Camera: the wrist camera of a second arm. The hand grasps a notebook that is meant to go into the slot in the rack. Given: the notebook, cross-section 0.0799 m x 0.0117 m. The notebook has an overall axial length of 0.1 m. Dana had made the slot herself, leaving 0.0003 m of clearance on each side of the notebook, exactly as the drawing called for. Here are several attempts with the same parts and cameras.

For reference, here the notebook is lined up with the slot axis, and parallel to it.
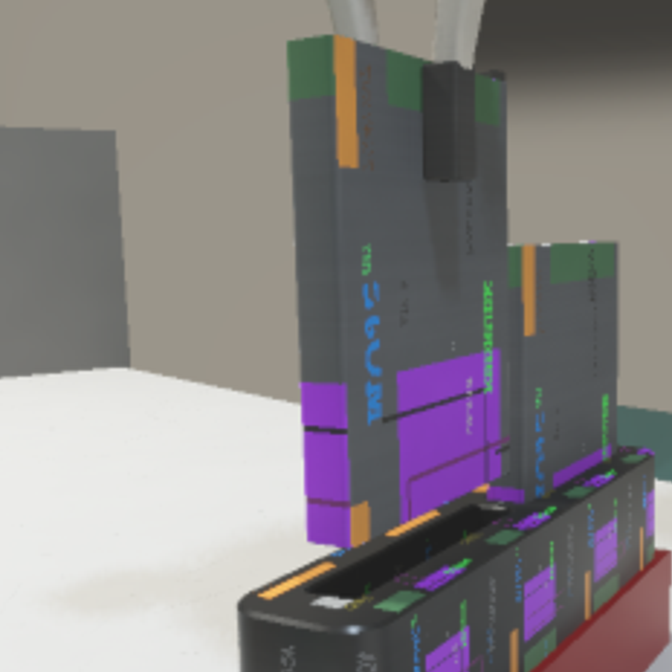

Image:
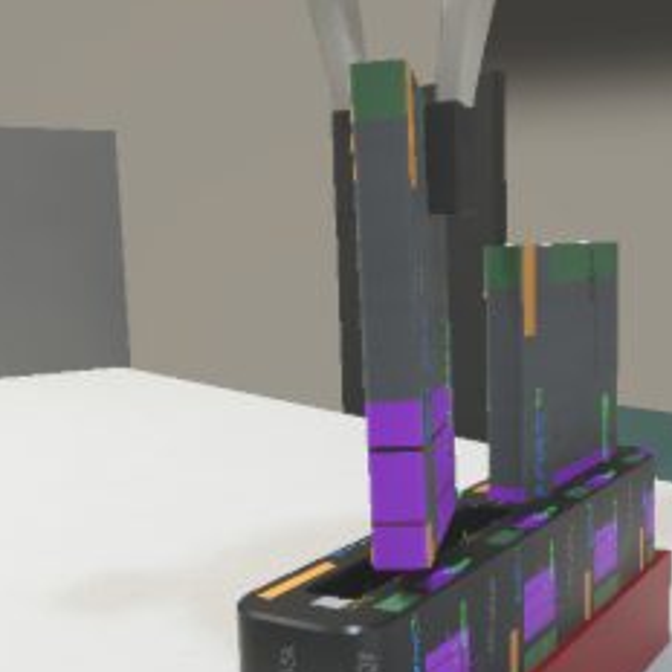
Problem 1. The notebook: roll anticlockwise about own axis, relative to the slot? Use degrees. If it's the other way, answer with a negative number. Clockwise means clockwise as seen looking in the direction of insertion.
22.9

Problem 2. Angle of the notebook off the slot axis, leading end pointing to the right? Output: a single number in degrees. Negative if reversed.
1.3

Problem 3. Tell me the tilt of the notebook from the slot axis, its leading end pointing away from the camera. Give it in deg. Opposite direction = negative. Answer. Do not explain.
-4.8

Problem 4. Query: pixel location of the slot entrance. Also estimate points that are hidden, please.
(421, 544)

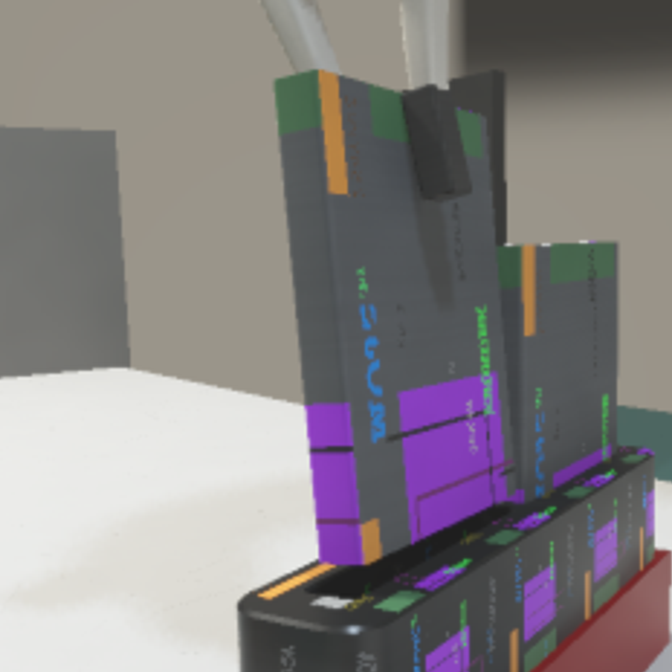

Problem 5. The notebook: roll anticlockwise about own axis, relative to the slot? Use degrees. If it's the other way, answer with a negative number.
0.6

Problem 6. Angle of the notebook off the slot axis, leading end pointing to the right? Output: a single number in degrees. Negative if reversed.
3.7

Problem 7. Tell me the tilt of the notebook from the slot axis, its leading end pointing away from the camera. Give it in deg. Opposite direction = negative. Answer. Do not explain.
-4.0

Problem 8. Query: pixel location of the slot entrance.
(421, 544)

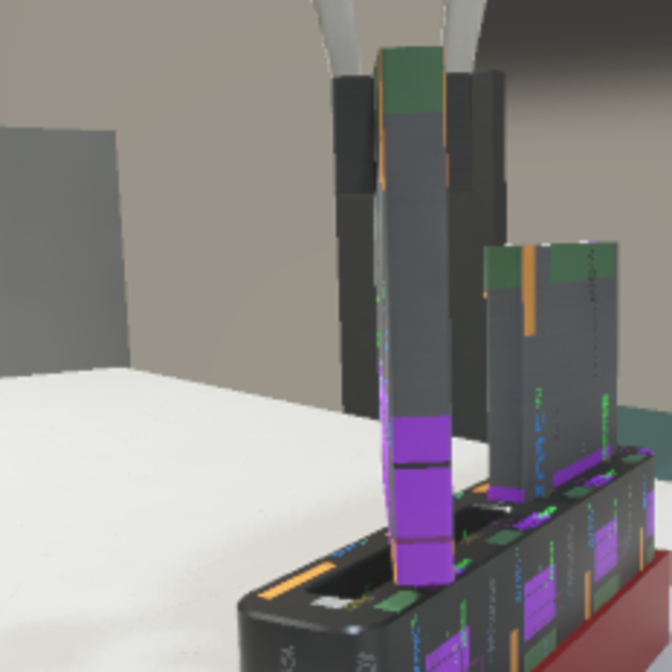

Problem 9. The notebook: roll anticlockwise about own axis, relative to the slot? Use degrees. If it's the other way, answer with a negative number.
32.8

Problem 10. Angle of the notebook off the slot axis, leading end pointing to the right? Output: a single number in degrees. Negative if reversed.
0.1

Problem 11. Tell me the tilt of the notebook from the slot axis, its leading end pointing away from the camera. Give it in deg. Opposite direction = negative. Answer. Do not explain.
3.4

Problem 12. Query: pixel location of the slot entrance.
(421, 544)

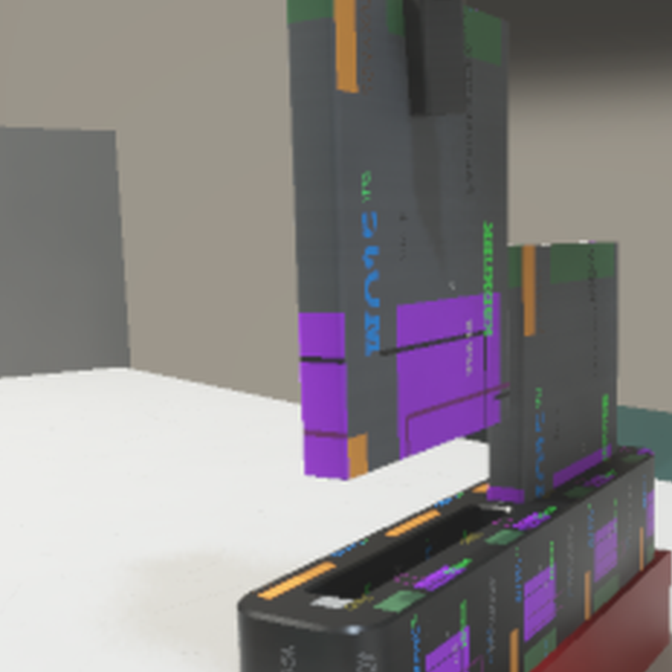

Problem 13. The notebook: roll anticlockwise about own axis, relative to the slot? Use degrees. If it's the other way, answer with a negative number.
0.0

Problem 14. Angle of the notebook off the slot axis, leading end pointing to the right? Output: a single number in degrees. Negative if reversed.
-0.2

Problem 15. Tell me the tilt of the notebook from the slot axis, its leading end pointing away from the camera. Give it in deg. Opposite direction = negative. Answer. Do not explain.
0.3

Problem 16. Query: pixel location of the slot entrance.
(421, 544)

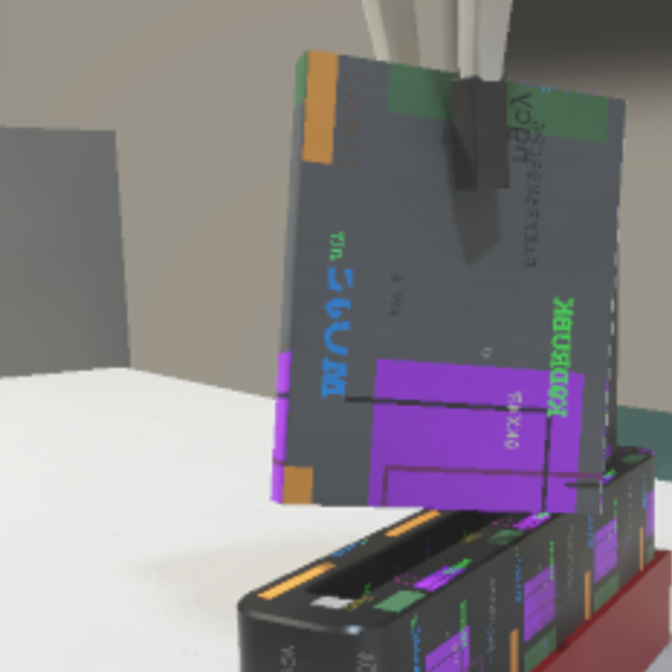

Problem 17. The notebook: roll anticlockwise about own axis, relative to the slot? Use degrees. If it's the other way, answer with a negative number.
-41.6

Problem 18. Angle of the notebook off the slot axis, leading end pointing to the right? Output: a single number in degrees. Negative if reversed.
-4.7

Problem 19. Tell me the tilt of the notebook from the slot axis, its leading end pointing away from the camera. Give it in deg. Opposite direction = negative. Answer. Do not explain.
-8.5

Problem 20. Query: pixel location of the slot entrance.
(421, 544)
